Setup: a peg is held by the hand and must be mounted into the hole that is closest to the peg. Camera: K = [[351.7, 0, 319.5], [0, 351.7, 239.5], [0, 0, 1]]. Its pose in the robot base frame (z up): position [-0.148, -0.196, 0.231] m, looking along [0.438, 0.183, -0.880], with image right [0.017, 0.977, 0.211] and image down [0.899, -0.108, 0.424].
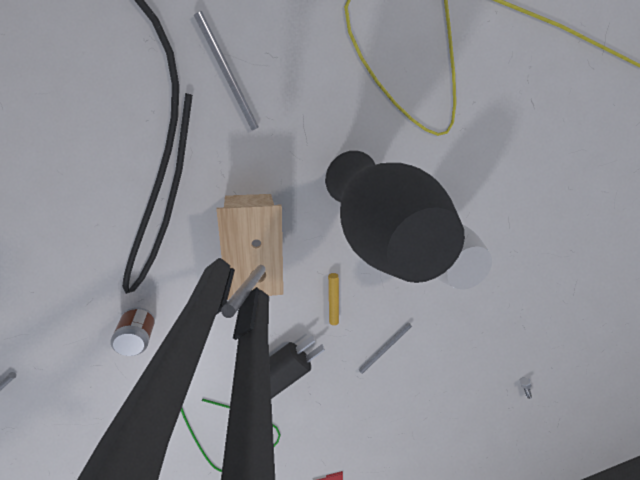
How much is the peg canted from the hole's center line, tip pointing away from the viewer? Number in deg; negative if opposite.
17.8
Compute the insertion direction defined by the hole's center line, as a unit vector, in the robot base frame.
[0.00, 0.00, -1.00]
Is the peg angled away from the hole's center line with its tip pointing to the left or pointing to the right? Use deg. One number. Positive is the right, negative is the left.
12.0
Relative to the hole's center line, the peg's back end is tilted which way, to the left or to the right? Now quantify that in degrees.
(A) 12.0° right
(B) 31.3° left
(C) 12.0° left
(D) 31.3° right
C
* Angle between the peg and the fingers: 25.5°
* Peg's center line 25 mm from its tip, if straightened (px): (264,297)
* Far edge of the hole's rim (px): (256,248)
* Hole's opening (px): (256,243)
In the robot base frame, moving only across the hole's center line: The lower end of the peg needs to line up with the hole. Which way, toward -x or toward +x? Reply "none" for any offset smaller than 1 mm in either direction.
none
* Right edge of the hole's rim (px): (261,243)
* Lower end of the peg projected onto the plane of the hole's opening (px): (257,243)
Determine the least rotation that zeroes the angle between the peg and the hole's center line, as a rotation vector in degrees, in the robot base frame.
[-12, 17, 0]
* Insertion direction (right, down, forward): [-0.21, -0.42, 0.88]
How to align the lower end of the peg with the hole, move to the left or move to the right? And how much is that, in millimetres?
0.7 mm left
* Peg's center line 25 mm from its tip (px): (250,282)
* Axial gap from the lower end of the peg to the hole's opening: 30.1 mm
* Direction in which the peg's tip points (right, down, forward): [0.02, -0.15, 0.99]
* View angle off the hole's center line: 25.9°
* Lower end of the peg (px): (260,269)
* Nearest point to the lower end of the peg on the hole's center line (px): (259,269)
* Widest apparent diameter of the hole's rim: 10 px
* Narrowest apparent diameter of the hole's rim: 9 px
